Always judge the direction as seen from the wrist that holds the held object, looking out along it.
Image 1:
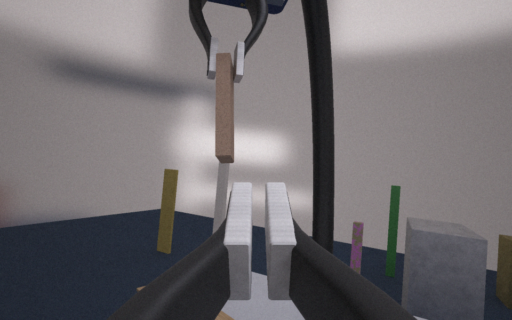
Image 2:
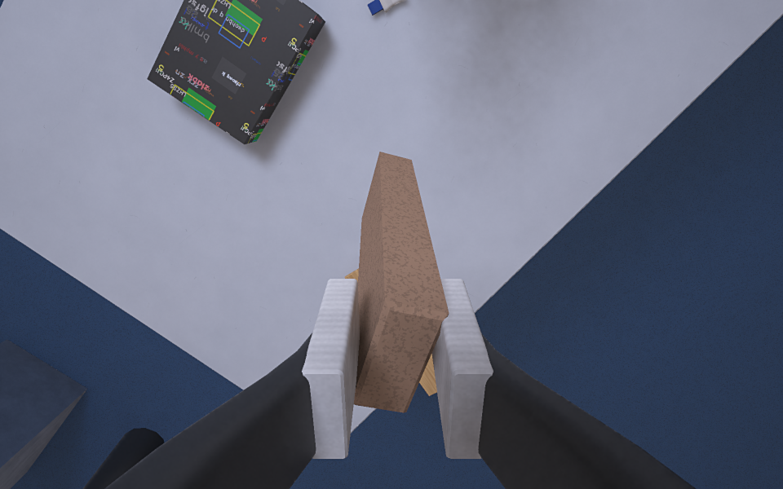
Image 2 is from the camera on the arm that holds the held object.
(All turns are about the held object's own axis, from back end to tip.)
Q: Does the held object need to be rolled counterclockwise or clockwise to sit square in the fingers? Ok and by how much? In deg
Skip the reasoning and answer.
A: Counterclockwise, 15°

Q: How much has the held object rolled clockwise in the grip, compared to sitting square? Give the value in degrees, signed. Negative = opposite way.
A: +15
